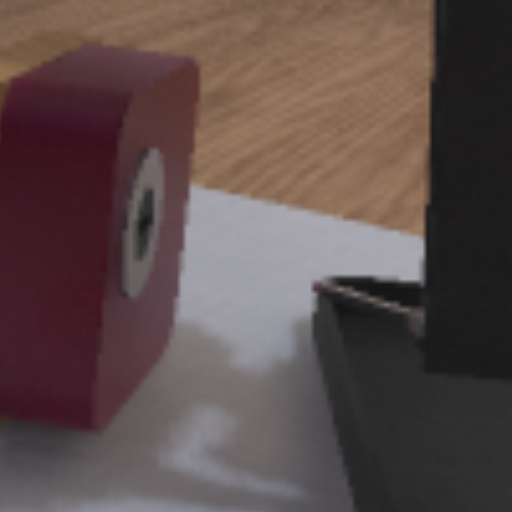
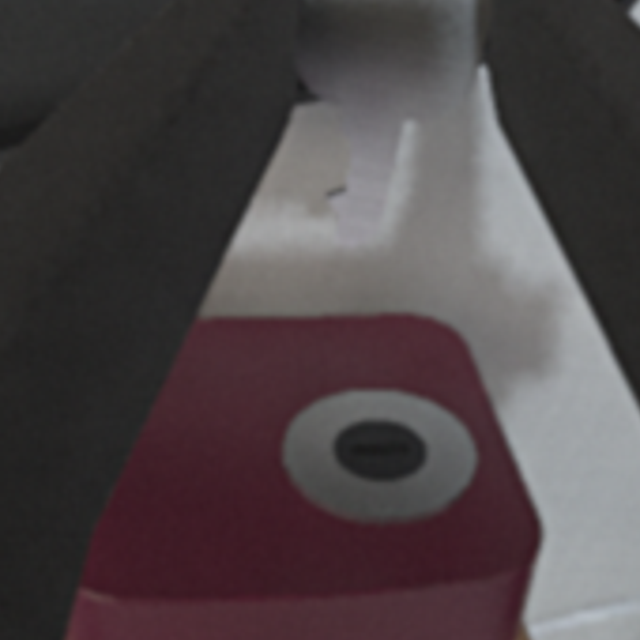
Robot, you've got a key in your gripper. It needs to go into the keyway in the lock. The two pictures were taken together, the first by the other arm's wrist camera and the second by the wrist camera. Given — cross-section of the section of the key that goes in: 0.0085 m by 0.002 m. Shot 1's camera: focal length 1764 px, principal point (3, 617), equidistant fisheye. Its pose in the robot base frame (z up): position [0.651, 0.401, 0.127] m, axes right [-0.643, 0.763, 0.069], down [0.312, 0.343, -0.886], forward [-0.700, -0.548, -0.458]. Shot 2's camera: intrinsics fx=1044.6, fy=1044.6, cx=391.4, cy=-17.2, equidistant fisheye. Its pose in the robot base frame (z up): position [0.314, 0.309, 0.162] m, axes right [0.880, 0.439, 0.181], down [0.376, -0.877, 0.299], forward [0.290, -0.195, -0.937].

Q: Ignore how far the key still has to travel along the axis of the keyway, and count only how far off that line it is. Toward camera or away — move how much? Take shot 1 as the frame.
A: 7.9 mm toward the camera.

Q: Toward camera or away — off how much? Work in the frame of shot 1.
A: 7.9 mm away from the camera.

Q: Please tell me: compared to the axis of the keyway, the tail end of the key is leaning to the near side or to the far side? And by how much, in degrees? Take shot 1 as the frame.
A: 7° to the near side

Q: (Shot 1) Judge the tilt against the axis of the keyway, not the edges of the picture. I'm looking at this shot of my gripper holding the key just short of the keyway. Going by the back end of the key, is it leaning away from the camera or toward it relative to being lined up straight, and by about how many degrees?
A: Toward the camera, 7°

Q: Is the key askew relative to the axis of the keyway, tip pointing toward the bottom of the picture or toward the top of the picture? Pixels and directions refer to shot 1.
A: up
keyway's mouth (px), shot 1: (144, 223)
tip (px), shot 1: (314, 285)
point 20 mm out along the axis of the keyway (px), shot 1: (247, 240)
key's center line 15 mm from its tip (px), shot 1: (388, 309)
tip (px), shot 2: (345, 243)
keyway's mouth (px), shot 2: (380, 449)
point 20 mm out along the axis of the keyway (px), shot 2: (390, 347)
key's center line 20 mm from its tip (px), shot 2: (374, 111)
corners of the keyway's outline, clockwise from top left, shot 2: (349, 445), (407, 442), (411, 453), (352, 456)
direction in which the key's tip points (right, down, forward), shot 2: [-0.21, 0.97, 0.16]
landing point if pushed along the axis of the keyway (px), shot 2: (334, 418)
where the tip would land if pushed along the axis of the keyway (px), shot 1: (147, 257)
